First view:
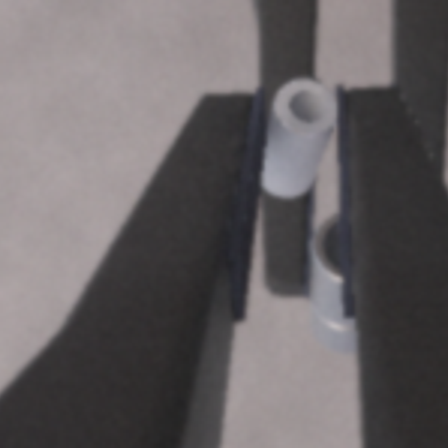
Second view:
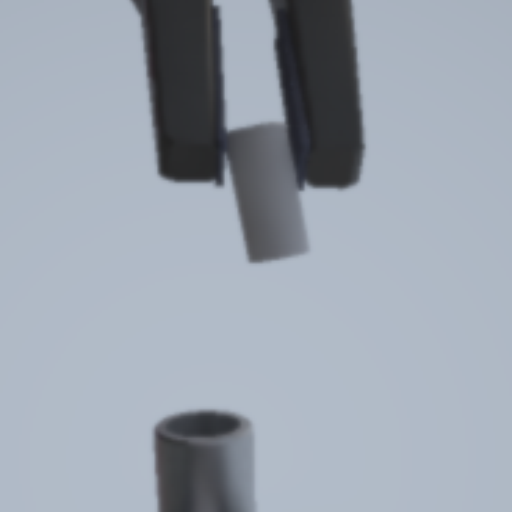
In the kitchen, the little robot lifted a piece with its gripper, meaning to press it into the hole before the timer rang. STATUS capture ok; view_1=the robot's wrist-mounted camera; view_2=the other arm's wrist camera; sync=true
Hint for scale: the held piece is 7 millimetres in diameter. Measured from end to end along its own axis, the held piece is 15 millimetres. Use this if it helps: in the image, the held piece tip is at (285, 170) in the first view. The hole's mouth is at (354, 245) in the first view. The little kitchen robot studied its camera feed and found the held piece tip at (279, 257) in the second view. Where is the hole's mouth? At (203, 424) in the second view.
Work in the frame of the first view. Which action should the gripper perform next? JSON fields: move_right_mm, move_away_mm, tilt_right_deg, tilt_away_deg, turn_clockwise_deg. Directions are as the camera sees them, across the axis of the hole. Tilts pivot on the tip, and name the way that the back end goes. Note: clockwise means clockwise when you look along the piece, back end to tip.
{"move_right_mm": 9.2, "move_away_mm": 1.4, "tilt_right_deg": -10, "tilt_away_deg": 6, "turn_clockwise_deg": 0}
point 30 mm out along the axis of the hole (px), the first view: (368, 108)
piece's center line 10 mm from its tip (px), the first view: (299, 128)
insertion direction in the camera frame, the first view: [-0.03, 0.66, 0.75]
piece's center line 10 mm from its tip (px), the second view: (262, 169)
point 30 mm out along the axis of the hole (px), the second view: (192, 162)
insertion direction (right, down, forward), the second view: [0.03, 0.93, 0.36]
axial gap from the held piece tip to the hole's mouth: 19.0 mm
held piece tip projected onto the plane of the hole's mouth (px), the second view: (282, 419)
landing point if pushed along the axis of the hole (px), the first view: (286, 250)

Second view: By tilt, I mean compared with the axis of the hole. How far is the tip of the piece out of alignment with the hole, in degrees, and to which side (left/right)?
10 degrees, right
